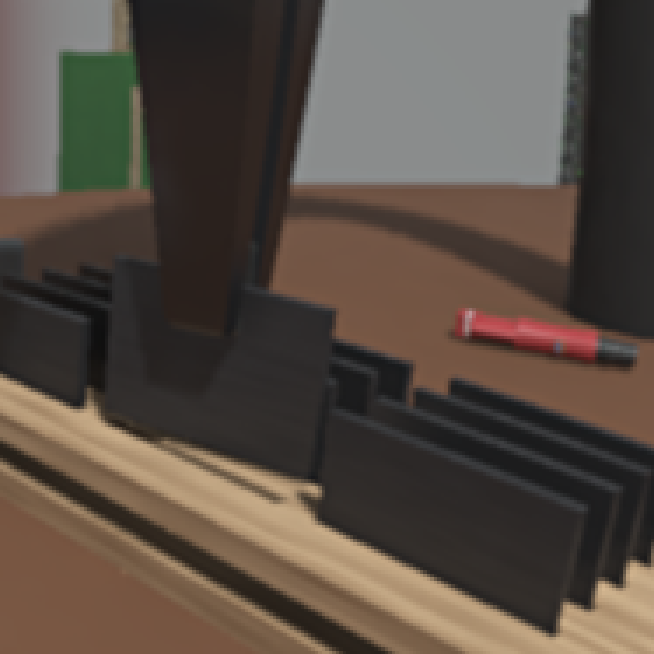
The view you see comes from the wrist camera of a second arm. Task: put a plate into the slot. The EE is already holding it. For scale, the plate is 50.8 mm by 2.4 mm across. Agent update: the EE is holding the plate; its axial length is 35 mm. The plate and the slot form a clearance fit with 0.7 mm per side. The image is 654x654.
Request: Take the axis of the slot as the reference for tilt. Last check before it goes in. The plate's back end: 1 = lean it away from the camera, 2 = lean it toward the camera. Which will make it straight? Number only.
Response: 1
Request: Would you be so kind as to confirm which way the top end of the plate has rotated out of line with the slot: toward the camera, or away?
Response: Toward
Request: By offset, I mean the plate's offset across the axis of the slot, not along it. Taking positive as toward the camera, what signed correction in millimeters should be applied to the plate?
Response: +4 mm
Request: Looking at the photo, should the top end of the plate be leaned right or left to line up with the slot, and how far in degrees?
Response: Left, 2°
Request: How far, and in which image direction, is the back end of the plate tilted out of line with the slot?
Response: 2° to the right
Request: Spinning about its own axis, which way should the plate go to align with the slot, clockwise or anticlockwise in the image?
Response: It should go clockwise.
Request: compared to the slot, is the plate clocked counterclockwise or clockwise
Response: counterclockwise
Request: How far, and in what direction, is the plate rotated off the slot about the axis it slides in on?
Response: 13 degrees counterclockwise
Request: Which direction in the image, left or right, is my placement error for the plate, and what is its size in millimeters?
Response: Right, 3 mm
